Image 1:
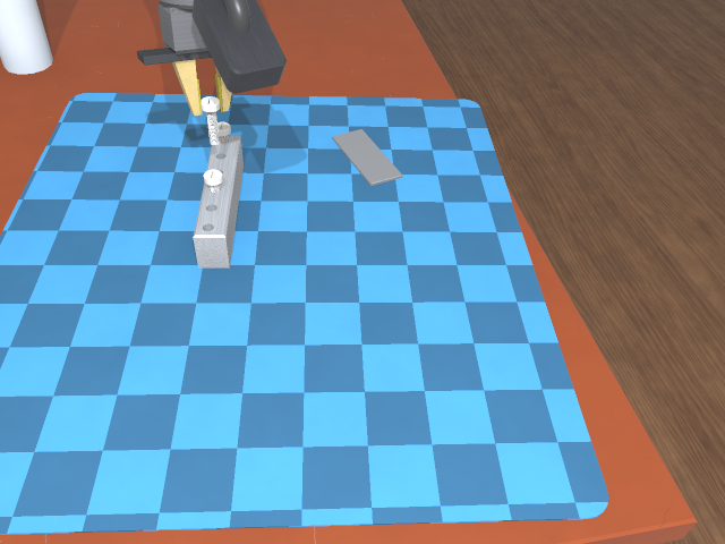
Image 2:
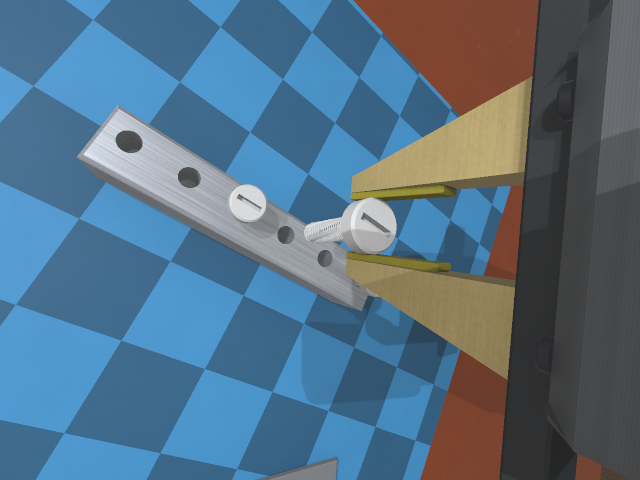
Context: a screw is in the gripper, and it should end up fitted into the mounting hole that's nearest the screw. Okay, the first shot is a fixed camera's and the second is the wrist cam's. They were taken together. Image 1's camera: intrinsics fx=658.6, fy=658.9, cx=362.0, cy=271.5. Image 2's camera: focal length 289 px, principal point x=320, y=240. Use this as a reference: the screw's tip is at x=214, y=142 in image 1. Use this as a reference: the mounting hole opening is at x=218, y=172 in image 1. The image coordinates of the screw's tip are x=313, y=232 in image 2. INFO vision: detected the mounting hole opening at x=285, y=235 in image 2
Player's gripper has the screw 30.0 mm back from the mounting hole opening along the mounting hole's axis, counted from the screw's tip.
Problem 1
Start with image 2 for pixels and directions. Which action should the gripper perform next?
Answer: Move the screw 1 mm toward the top of the picture. Then push it straight in.
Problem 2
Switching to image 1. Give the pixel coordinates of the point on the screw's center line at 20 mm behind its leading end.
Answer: x=212, y=121
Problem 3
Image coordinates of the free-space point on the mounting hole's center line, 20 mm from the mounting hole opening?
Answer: x=215, y=153
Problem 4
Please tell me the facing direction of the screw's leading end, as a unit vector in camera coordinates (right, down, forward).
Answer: [-0.06, 0.71, 0.70]
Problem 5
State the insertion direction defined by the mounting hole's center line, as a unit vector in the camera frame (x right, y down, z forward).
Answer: [-0.05, 0.71, 0.70]
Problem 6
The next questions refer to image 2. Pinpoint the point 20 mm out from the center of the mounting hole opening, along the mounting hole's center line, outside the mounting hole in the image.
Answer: x=302, y=232
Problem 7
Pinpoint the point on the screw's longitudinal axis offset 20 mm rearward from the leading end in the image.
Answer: x=339, y=229
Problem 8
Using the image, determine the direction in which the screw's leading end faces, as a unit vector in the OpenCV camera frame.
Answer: [-0.45, 0.03, 0.89]
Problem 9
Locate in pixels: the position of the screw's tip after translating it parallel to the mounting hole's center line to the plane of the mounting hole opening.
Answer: x=285, y=236
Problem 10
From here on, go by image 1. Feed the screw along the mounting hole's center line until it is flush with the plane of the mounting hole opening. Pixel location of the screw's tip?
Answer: x=218, y=172
